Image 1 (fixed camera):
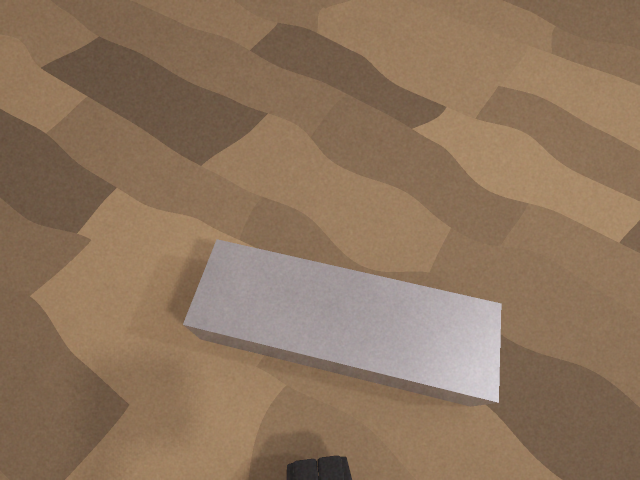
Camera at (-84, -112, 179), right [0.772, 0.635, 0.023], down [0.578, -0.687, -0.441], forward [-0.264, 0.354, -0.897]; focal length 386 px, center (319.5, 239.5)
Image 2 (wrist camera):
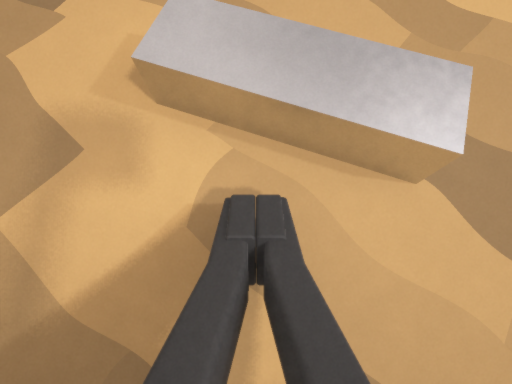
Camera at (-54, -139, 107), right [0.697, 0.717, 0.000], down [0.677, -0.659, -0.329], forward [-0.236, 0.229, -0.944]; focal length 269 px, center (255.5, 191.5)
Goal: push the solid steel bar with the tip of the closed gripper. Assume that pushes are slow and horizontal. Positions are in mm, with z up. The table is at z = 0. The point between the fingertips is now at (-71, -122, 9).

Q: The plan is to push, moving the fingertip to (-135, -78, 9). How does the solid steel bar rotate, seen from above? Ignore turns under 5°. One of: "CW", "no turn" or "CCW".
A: CW
